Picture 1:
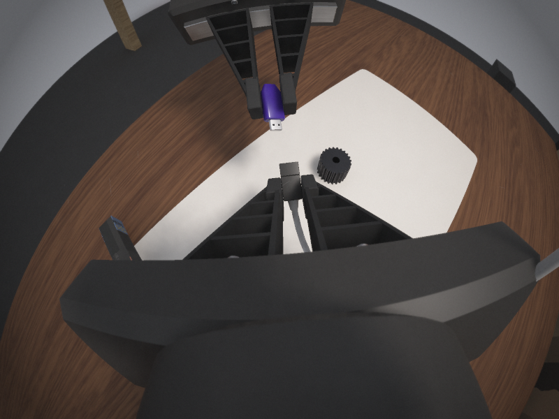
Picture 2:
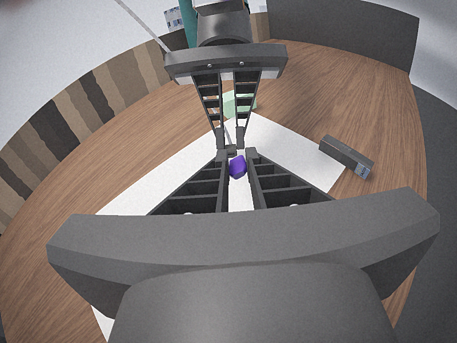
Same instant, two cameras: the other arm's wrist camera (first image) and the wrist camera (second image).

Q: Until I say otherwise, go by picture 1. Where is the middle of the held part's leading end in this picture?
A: [276, 130]

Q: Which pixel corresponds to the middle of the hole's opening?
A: [288, 163]

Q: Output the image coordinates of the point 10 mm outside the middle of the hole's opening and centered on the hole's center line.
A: [286, 148]

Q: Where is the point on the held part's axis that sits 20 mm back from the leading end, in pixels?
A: [271, 102]

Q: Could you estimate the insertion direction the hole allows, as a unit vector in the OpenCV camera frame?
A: [0.12, 0.99, 0.03]

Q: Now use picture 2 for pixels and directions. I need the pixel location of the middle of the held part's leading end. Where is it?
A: [236, 157]

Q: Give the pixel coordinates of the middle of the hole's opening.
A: [230, 154]

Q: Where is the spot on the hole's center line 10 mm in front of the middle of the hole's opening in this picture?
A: [230, 159]

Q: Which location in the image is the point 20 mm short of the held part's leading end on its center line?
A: [237, 167]

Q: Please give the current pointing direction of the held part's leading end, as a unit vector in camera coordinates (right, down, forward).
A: [-0.01, -0.44, 0.90]

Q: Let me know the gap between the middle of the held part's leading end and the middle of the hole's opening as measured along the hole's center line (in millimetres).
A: 21.4

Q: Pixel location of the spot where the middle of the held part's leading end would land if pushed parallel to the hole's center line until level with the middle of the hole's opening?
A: [235, 149]

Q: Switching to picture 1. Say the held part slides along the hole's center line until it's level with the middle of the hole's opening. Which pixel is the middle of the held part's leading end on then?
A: [280, 162]

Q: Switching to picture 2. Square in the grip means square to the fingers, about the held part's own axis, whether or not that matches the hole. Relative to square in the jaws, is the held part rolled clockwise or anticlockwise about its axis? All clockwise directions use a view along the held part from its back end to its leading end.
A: Anticlockwise

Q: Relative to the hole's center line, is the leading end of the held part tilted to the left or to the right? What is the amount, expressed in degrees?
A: 1.4° left

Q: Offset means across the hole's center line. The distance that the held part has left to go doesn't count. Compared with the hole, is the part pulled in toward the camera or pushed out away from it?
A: Pulled in

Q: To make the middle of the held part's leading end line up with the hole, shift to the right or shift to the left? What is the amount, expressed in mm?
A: 4.8 mm left

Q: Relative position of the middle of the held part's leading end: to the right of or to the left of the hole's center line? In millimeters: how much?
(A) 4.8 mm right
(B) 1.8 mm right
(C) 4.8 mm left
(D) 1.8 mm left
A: A

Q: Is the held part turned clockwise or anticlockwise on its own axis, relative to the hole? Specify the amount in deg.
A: Hard to tell from this view: somewhere between 8.0° anticlockwise and 38.0° anticlockwise. I'd look again from closer, or from another side.

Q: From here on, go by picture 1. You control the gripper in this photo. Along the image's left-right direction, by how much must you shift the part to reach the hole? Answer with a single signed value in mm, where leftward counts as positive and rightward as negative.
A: -5.1 mm
